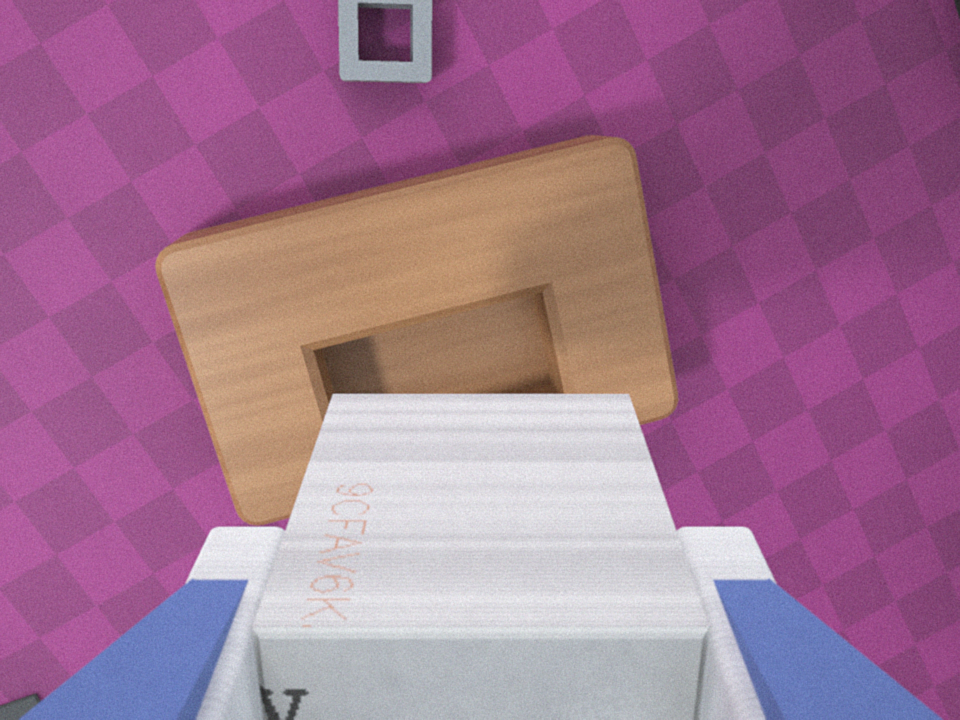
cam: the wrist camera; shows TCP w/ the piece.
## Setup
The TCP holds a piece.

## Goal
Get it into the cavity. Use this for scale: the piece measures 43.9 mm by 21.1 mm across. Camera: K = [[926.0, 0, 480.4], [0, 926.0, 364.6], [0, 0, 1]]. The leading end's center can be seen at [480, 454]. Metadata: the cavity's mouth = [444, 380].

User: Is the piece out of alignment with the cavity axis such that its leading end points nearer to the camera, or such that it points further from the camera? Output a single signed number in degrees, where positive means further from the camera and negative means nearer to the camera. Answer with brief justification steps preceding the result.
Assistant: Leading end at [480, 454]
50 mm back along its center line: [480, 686]
If it were straight, that would be at [543, 627]
The difference has a component of 40.3 px further from the camera
At about 8.44 px/mm, that's 40.3 / 8.44 = 4.8 mm
Its back end leans asin(4.8 / 50) = 6° that way, so its leading end points nearer to the camera
Answer: -6
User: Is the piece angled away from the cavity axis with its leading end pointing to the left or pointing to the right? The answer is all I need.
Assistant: Right
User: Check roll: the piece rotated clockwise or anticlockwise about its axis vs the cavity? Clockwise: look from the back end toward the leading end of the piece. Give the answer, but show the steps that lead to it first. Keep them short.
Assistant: Across its leading end, its midline runs from [342, 454] to [618, 454]
Matched to the cavity, that would run from [347, 480] to [617, 427]
So it's rolled about 12° clockwise
Answer: Clockwise
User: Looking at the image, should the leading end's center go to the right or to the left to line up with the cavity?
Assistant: Left
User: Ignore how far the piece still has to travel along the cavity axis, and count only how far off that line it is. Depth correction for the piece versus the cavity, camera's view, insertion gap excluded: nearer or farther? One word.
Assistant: farther
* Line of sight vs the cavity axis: 17°
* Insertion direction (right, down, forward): [-0.13, -0.26, 0.96]
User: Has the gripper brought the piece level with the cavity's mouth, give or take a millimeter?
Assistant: No
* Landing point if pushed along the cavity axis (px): [451, 372]
